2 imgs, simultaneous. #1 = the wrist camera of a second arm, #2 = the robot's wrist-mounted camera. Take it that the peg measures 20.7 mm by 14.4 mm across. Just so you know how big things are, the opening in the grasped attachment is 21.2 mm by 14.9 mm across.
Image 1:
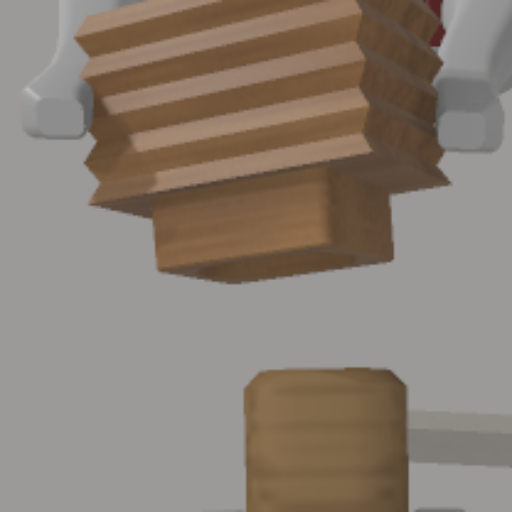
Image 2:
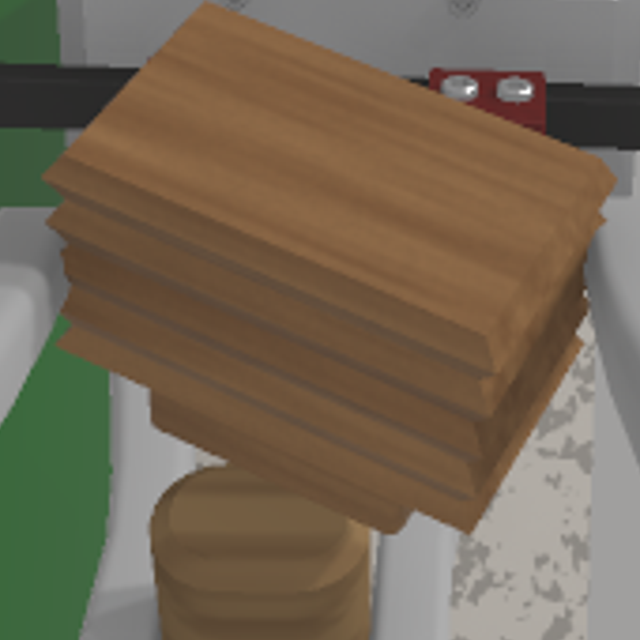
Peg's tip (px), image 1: [325, 371]
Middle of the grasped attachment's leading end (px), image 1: [277, 266]
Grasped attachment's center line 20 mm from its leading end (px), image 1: [265, 105]
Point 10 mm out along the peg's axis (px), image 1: [323, 292]
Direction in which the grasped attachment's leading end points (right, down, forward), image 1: [0.07, 1.00, 0.05]
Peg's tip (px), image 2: [259, 513]
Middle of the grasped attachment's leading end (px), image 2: [319, 408]
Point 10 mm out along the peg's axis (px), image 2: [255, 448]
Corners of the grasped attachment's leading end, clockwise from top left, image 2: [249, 288], [488, 392], [395, 541], [144, 425]
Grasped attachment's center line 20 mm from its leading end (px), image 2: [329, 258]
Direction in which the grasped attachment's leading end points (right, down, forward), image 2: [-0.09, 0.70, 0.71]
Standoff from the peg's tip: 13.1 mm
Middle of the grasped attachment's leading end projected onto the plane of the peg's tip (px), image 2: [320, 495]
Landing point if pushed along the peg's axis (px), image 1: [279, 370]
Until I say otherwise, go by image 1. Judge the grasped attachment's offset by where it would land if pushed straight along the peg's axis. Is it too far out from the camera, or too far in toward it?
Too far in toward the camera, 1.9 mm.
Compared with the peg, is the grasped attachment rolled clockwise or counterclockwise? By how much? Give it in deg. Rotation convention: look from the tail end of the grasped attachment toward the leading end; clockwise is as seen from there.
26.5° clockwise
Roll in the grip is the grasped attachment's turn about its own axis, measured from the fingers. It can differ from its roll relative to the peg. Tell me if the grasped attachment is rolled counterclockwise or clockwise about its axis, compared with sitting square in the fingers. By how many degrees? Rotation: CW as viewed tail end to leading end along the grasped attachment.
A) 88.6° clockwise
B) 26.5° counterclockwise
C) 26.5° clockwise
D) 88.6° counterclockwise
C
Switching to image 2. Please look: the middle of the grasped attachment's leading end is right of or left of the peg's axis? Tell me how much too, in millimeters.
5.8 mm right
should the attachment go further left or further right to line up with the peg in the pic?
further left
